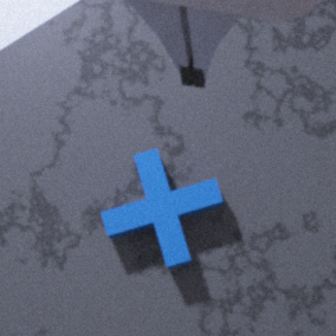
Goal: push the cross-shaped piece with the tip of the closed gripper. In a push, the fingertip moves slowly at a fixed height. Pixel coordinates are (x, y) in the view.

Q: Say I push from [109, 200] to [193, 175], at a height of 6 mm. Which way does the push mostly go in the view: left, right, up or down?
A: right

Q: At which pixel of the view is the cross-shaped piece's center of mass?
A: [162, 209]

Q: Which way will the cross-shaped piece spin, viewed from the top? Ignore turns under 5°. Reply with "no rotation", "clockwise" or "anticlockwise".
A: clockwise
